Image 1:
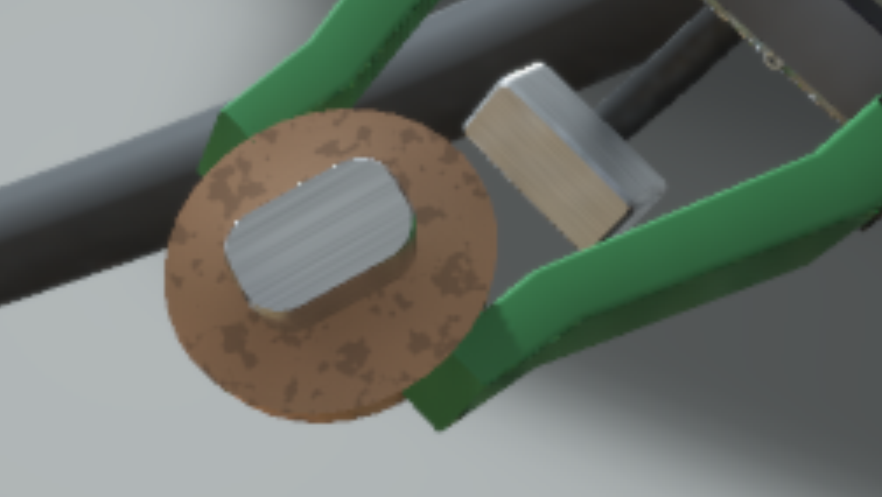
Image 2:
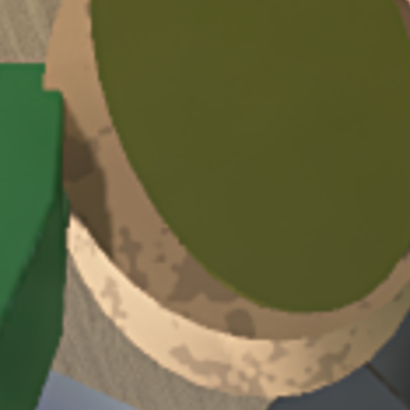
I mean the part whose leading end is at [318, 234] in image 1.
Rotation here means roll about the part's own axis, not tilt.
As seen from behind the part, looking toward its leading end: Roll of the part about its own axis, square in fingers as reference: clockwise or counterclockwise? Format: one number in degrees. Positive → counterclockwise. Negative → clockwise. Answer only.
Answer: 13
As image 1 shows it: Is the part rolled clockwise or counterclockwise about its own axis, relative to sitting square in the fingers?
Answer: Clockwise
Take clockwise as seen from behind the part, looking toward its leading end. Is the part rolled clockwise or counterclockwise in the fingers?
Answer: Counterclockwise
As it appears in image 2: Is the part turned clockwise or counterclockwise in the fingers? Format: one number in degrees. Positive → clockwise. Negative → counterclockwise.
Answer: -13
